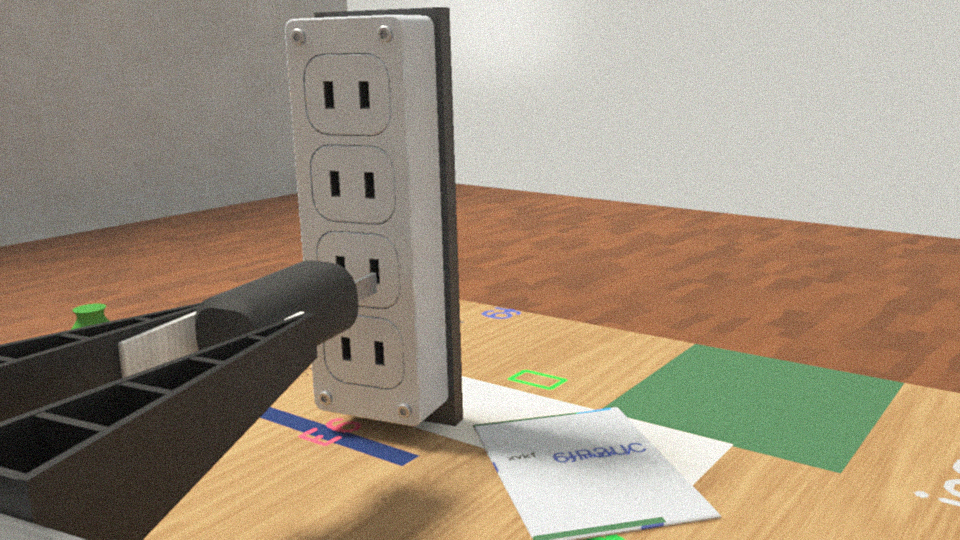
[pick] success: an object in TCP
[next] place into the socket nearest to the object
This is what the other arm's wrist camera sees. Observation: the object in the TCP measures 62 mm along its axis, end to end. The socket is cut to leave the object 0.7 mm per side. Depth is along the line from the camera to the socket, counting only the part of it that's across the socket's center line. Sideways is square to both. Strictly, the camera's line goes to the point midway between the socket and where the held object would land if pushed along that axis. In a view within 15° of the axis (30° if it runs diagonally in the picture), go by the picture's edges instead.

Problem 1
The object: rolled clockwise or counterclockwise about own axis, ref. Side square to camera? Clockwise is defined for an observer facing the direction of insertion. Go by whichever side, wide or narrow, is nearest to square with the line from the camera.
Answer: clockwise
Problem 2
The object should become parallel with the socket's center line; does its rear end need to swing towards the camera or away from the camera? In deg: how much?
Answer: 0.8 deg towards
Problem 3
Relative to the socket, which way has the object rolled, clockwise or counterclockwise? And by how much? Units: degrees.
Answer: 1.0 deg clockwise
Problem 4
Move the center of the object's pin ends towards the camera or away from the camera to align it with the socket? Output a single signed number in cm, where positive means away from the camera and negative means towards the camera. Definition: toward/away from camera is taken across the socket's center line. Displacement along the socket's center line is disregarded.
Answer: 0.27
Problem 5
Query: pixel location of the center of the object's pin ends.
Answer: (357, 280)
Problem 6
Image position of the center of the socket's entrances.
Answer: (357, 269)
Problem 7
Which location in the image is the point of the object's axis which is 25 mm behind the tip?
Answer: (311, 301)
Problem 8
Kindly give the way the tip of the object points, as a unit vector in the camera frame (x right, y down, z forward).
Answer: [0.42, -0.24, 0.88]
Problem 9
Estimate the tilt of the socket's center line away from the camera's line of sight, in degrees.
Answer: 35.1
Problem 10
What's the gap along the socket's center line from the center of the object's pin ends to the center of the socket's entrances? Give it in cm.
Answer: 0.62 cm
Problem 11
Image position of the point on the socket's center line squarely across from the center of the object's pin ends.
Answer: (347, 274)
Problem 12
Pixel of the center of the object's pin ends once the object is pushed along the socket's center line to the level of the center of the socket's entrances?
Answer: (367, 275)
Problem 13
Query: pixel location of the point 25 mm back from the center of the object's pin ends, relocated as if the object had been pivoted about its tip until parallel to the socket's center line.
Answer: (312, 301)
